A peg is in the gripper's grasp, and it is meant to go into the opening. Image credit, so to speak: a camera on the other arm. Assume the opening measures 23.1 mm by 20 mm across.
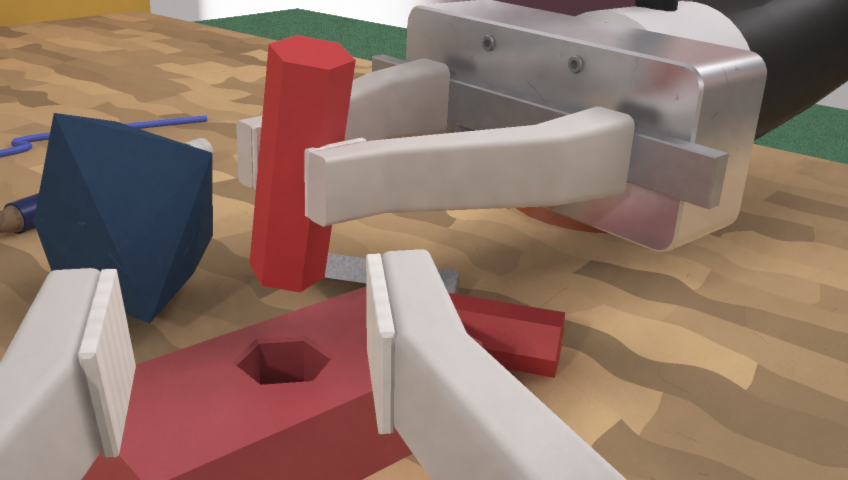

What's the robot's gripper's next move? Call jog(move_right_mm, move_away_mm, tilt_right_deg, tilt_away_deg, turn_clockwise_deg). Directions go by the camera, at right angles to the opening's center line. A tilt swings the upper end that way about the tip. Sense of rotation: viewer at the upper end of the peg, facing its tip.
jog(-1.1, -19.1, -6, 10, -14)

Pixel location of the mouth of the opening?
[283, 358]

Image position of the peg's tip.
[287, 270]

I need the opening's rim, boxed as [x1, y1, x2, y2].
[239, 337, 328, 381]

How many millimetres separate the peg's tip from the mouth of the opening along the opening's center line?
15.3 mm

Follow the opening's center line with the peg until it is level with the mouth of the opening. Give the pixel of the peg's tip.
[287, 321]

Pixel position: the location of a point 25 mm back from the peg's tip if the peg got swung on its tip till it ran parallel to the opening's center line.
[285, 180]
